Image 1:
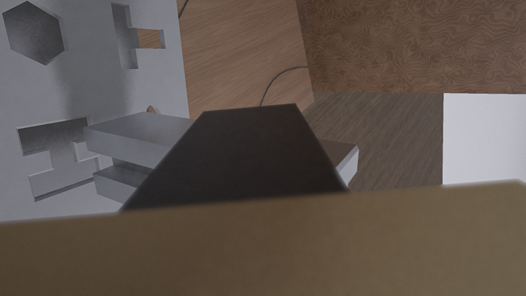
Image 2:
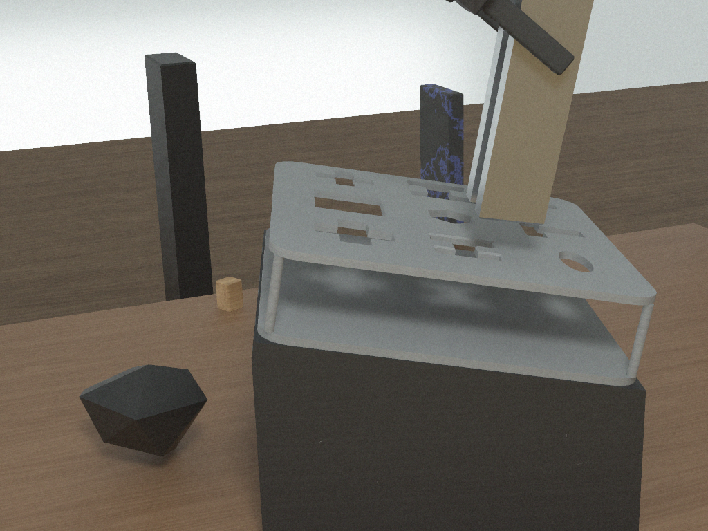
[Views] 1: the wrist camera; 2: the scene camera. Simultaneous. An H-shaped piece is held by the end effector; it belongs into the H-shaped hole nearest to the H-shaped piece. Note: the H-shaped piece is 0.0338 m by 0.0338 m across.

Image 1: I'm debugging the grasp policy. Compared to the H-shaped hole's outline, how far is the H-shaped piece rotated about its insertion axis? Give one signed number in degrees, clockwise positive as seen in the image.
-4°
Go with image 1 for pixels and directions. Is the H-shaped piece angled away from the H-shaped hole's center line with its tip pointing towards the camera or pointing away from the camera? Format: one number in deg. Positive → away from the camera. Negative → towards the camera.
-1
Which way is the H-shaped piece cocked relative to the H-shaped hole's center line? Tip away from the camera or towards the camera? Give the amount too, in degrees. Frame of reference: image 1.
1° towards
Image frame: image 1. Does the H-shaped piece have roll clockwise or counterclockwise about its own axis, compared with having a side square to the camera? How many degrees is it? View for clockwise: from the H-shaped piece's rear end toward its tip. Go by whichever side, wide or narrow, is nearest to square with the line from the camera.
31° counterclockwise
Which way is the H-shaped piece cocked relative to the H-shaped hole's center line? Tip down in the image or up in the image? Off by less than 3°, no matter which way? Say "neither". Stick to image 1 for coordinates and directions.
Up
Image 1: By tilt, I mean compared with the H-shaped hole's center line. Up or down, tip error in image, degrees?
Up 4°
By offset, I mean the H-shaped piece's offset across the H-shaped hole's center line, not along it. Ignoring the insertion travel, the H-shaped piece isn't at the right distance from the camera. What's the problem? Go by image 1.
It's too far from the camera.
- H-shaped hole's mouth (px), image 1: (65,155)
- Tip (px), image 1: (119,150)
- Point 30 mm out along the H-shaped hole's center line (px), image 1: (101,161)
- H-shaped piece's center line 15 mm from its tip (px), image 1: (139,155)
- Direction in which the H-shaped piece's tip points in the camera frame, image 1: [-0.86, -0.16, 0.48]
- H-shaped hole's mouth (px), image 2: (466,246)
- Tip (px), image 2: (503,211)
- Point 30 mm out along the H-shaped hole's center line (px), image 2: (476,191)
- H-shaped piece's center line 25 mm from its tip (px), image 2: (513,165)
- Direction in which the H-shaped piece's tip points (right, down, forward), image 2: [-0.14, 0.92, 0.37]
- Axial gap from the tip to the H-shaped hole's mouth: 21.4 mm
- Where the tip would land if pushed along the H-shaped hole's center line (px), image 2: (495,250)
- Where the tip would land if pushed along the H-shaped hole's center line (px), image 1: (94,147)
